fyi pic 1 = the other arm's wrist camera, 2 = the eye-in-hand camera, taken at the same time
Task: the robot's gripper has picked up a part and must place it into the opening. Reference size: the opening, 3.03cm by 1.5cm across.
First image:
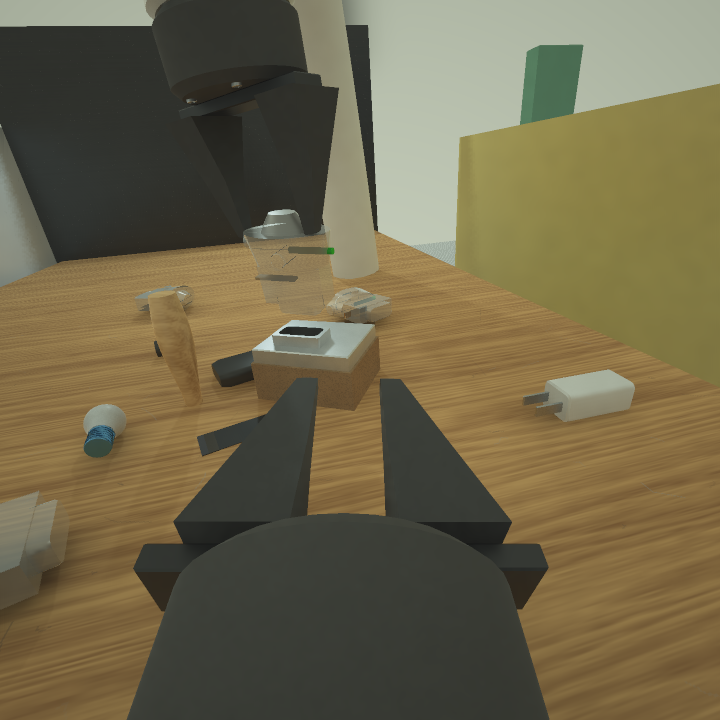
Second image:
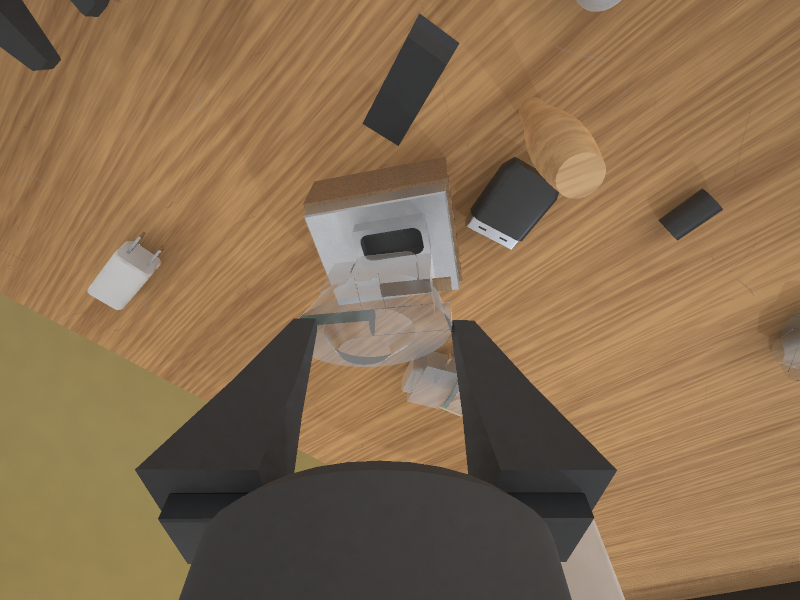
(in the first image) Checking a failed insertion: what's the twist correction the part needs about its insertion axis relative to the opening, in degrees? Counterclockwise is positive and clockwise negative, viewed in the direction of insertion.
2.1°
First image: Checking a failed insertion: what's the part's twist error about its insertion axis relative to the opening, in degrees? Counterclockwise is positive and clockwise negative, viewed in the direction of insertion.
-2.1°
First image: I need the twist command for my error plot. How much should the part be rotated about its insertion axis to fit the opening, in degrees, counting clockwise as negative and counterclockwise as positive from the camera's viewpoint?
2.1°
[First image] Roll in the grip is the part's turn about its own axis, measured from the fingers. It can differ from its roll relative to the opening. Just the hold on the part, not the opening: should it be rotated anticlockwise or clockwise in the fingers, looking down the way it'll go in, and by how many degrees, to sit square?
Clockwise, 10.6°
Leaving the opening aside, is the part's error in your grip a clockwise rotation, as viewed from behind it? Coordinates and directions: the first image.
No
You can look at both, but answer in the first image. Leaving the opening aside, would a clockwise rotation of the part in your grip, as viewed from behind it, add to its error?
No
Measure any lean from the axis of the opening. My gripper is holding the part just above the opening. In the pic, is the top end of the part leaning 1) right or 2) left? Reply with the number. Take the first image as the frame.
2
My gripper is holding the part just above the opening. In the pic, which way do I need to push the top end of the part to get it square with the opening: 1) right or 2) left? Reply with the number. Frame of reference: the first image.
1
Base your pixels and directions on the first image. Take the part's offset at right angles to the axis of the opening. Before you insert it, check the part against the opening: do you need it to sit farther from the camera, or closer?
Closer
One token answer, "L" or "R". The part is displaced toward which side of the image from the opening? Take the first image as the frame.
R
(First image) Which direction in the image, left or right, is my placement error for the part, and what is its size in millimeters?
Right, 3.1 mm
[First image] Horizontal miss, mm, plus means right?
3.1 mm
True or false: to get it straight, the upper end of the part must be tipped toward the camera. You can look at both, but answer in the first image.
False
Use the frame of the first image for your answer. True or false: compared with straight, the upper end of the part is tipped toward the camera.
True
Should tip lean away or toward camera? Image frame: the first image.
toward
